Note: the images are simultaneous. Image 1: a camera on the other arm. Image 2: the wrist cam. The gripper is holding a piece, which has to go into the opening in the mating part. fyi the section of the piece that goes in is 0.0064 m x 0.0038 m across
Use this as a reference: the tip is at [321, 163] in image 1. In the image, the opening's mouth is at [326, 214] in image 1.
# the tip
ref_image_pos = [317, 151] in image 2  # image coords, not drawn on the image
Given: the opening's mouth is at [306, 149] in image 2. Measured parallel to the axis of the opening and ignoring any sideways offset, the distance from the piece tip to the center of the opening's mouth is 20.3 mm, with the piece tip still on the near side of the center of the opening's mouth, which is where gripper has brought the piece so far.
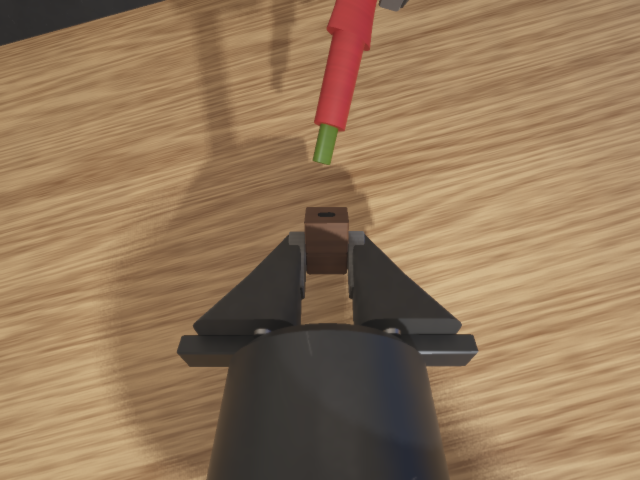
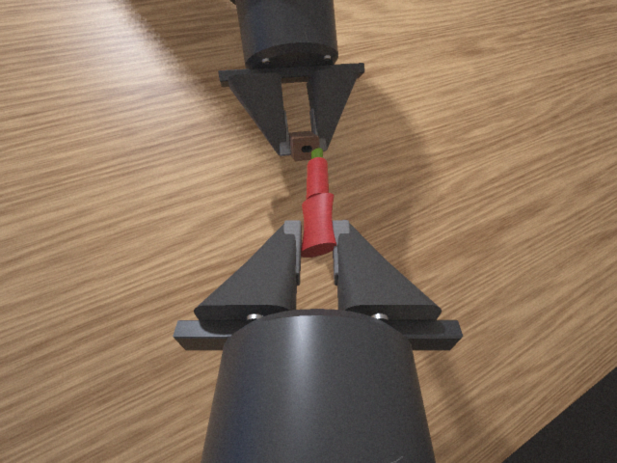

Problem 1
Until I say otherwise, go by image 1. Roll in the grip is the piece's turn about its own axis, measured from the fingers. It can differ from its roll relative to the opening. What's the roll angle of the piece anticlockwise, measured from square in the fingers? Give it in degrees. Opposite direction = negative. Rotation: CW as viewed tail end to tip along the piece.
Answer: 27
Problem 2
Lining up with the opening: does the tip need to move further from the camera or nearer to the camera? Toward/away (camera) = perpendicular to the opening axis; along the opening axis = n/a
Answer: Further
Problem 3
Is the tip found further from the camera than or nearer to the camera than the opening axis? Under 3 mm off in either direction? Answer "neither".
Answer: neither
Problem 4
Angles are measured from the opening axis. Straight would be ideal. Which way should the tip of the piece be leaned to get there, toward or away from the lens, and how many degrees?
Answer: Away from the lens, 22°
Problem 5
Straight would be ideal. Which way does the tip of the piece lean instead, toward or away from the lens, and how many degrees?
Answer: Toward the lens, 22°
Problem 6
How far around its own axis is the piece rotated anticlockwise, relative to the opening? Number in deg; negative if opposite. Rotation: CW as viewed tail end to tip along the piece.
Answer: 27
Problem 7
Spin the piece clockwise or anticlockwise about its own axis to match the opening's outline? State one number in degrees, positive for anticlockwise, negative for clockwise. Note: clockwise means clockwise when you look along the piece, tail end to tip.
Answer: -27
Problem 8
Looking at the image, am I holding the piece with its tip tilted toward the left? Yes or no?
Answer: Yes
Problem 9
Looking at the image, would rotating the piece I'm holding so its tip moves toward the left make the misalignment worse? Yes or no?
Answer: Yes
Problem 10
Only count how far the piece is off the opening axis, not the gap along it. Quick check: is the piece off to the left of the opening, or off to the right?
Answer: It's off to the left.
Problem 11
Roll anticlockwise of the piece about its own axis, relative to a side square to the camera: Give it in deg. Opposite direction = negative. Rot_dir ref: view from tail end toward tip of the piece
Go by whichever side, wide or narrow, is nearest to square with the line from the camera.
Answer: 28
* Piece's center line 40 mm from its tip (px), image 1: [350, 33]
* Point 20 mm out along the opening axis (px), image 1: [326, 161]
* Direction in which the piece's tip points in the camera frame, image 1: [-0.23, 0.96, 0.16]
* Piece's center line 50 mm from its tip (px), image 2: [317, 219]
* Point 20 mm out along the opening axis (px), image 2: [314, 156]
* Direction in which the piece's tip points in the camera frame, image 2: [0.00, -0.76, 0.65]
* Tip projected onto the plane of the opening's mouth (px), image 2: [309, 144]
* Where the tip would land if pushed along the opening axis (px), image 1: [322, 217]
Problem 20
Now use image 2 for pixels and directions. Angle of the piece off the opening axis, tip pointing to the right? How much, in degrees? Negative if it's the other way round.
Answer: 12
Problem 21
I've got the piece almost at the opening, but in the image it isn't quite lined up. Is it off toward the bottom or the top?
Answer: top
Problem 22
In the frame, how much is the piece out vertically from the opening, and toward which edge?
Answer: 2.5 mm, toward the top edge
